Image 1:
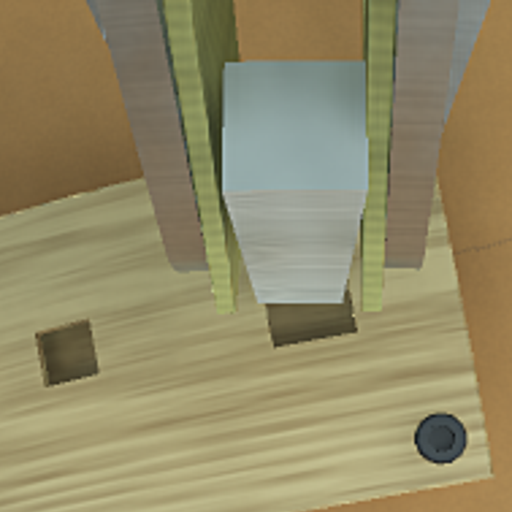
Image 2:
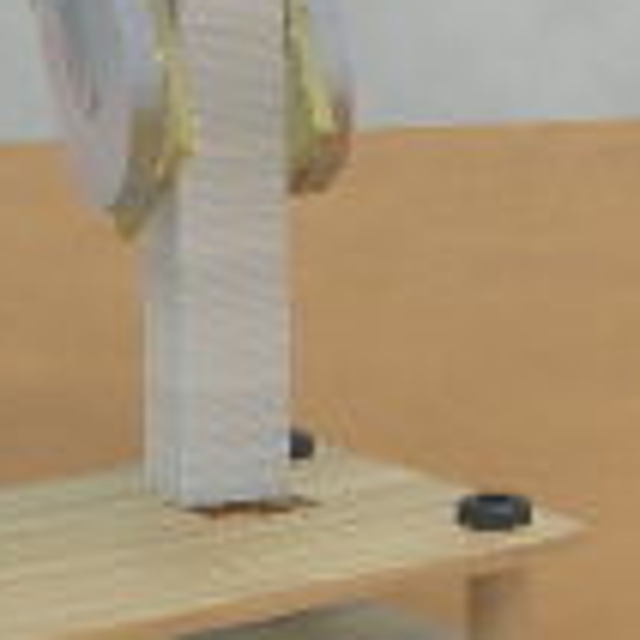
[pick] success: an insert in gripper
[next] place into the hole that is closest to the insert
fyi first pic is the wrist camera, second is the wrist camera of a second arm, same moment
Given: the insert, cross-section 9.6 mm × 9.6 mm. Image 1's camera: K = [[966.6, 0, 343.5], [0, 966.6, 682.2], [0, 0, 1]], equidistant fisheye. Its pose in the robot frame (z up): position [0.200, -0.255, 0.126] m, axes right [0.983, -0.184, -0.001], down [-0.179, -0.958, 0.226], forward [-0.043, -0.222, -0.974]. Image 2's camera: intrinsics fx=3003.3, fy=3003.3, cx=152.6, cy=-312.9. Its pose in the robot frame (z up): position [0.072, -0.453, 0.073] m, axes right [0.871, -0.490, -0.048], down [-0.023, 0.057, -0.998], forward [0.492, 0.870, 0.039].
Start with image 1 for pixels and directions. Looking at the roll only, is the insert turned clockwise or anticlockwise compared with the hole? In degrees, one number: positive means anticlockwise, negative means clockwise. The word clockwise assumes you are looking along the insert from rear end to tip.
-11

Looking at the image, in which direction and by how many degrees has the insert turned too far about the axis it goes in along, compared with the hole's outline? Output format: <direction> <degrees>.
clockwise 11

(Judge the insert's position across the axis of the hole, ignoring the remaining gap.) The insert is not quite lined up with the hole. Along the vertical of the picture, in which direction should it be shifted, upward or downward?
Downward

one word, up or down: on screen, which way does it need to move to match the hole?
down

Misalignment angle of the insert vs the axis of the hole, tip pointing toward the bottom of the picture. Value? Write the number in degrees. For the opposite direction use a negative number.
0

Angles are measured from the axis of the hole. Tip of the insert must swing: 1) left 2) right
2

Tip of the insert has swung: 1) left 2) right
1

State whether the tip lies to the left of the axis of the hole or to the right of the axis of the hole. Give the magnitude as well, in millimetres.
Left, 0.9 mm
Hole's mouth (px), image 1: (307, 299)
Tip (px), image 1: (299, 262)
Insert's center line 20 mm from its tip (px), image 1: (298, 220)
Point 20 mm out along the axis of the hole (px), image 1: (299, 264)
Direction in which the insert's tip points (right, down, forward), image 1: [-0.04, -0.23, 0.97]
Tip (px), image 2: (217, 489)
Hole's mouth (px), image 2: (244, 503)
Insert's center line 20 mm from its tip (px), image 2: (214, 250)
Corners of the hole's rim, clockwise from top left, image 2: (164, 502), (264, 484), (326, 504), (224, 523)
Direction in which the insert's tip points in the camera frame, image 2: [0.01, 1.00, -0.05]
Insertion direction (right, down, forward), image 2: [0.05, 1.00, -0.04]
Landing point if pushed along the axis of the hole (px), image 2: (217, 494)
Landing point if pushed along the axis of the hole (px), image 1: (300, 263)
